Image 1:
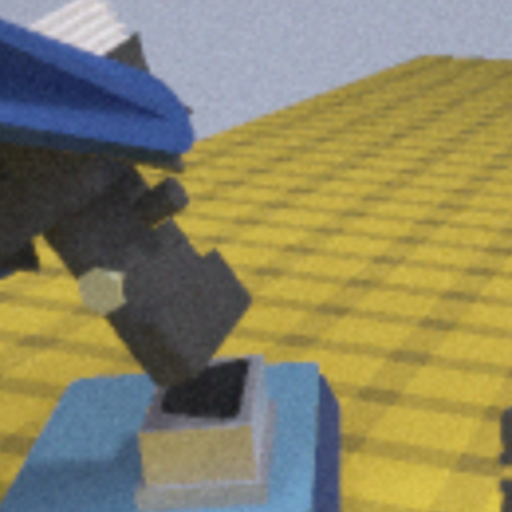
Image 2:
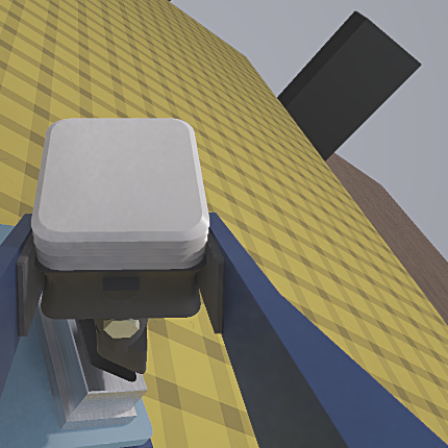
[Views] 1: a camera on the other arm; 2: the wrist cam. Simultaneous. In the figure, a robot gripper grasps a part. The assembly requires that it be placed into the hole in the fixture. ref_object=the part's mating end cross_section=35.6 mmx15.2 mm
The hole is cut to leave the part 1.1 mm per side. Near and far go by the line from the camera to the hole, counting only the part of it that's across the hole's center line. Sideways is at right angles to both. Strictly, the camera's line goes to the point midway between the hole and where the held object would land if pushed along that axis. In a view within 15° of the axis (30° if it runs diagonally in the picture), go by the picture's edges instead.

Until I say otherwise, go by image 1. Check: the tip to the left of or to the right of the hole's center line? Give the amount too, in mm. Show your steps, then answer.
Tip at (202, 351), hole at (204, 389)
Gap along the axis ≈ 10.2 mm
Pushed straight in, it lands at (208, 396)
Its miss has a component of 2.3 px right
Scale that way ≈ 4.67 px/mm
Offset = 2.3 / 4.67 = 0.5 mm
Final answer: 0.5 mm right
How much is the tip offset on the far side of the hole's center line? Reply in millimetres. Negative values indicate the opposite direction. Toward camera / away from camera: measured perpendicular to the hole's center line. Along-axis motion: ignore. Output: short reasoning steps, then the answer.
Image 1: tip at (202, 351), hole at (204, 389)
Image 2: tip at (121, 324), hole at (100, 331)
Let g be the gap along the axis, d the offset away from image 1's camera, and s the offset to the right in image 1
s ≈ 0.5 mm
In image 1 it looks 8.0 mm out along the axis: 0.94 g + 0.34 d = 8.0
In image 2 it looks 4.2 mm across the axis (right is positive): -0.83 d + 0.56 s = 4.2
Solving: g = 10.2 mm, d = -4.7 mm
Final answer: -4.7
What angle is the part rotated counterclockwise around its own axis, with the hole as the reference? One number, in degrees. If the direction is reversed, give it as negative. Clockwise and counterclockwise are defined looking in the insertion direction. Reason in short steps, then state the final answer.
Across its tip, its midline runs from (177, 365) to (228, 336)
Matched to the hole, that would run from (175, 369) to (230, 332)
So it's rolled about 18° clockwise
Final answer: -18
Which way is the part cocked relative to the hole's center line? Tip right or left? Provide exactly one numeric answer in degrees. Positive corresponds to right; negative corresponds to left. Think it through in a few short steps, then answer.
Tip at (202, 351)
30 mm back along its center line: (115, 234)
If it were straight, that would be at (185, 208)
The difference has a component of 73.2 px left
At about 4.98 px/mm, that's 73.2 / 4.98 = 14.7 mm
Its tail end leans asin(14.7 / 30) = 29° that way, so its tip points right
Final answer: 29
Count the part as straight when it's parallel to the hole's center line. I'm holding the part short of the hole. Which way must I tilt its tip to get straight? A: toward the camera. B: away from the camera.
B
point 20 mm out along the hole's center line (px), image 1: (194, 300)
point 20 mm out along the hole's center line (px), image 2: (128, 293)
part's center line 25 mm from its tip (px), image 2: (121, 278)
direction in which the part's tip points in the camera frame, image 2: [-0.01, 0.78, 0.63]
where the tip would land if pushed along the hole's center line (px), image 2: (106, 343)
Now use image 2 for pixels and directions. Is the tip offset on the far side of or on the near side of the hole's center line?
near side
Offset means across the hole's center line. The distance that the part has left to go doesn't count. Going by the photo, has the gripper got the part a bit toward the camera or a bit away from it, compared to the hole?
A bit toward the camera, 2.2 mm.
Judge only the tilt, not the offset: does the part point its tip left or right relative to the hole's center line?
right
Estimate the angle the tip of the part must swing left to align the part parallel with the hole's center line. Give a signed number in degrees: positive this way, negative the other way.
20
